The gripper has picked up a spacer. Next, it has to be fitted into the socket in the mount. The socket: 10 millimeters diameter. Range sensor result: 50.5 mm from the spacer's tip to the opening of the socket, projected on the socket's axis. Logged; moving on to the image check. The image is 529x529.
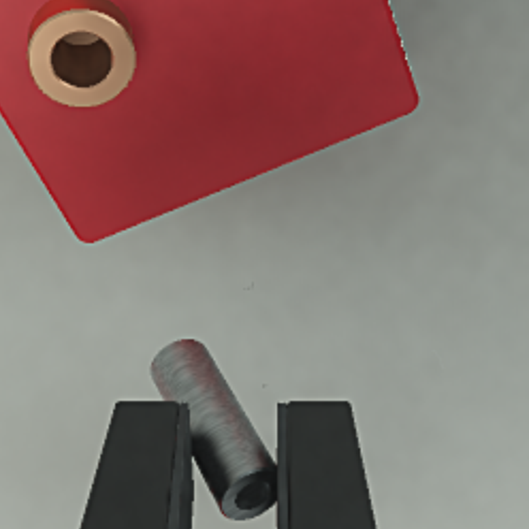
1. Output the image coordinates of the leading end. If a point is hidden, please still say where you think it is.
(179, 363)

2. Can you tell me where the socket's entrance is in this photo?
(81, 61)

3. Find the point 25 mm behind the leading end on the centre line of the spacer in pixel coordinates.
(249, 489)

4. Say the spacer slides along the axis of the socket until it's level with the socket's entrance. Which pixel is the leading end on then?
(153, 176)

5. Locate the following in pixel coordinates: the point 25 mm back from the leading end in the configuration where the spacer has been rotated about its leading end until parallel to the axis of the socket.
(199, 501)

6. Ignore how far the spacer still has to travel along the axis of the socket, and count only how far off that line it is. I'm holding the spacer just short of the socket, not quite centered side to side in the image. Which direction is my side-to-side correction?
Leftward.

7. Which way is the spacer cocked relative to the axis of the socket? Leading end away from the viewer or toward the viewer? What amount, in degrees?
0°

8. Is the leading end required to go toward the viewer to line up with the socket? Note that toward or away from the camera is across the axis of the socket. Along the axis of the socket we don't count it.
Yes

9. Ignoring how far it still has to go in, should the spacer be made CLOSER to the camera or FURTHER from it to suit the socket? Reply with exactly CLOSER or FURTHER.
CLOSER

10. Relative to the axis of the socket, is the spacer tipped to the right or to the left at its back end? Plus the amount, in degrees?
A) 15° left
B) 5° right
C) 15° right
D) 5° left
C
